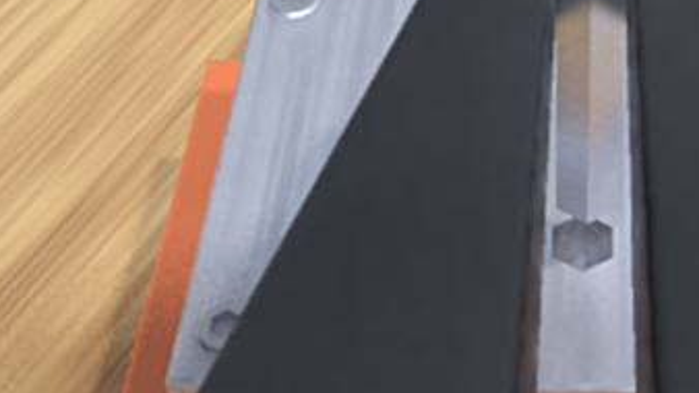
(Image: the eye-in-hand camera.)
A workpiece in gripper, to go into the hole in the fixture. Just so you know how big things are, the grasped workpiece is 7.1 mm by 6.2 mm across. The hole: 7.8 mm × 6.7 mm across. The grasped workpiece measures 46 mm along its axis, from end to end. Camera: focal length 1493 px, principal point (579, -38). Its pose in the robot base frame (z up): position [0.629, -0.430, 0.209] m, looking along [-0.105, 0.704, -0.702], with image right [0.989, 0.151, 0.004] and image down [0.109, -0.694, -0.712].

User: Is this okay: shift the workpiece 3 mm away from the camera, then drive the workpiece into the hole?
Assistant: Yes. It's already straight, so go ahead.
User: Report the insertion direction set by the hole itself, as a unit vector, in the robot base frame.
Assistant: [0.00, 0.00, -1.00]
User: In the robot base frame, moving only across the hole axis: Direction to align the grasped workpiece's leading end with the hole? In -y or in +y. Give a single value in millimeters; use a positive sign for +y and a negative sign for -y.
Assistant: 3
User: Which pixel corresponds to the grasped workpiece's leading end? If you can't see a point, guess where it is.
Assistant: (587, 197)
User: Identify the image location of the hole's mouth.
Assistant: (582, 242)
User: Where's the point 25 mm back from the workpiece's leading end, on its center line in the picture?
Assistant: (590, 31)
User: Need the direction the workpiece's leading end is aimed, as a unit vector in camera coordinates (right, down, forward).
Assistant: [-0.01, 0.71, 0.70]
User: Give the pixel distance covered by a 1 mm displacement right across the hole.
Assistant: 9.1
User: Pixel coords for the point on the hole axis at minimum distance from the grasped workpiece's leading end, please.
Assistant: (583, 174)
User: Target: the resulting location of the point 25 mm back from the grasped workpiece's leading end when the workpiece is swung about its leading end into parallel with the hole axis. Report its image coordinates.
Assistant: (589, 31)
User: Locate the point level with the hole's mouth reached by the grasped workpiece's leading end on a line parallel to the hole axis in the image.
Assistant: (586, 264)
